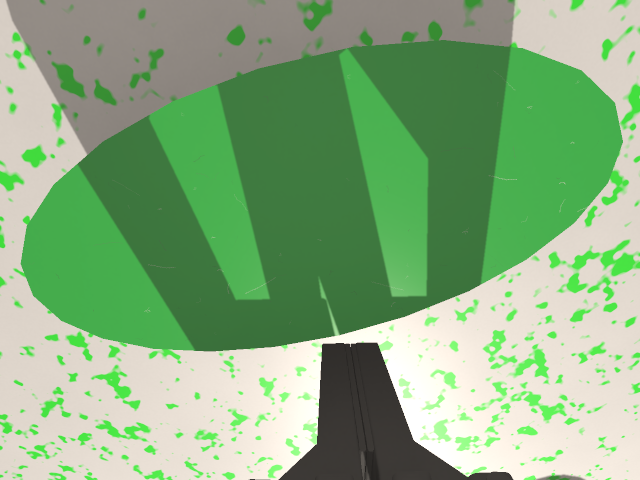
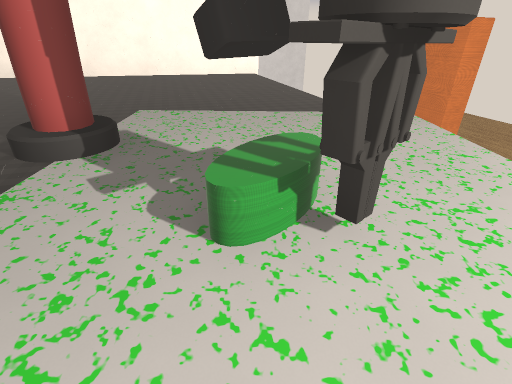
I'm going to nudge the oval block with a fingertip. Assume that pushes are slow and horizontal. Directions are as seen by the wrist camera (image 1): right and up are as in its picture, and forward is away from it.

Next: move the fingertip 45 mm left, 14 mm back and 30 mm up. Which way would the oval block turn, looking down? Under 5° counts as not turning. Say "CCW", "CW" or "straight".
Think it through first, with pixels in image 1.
The push goes from (349, 360) to (175, 261).
In image 1, it goes mostly left.
The center of mass is at (307, 197). Projected to the push's height, it's at (307, 191).
The push's line passes below the center of mass.
Pushing left, below the center of mass, turns it clockwise.
Answer: CW

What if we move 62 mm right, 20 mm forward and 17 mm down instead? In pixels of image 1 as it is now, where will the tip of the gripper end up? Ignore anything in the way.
(515, 387)

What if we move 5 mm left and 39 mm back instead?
(339, 440)
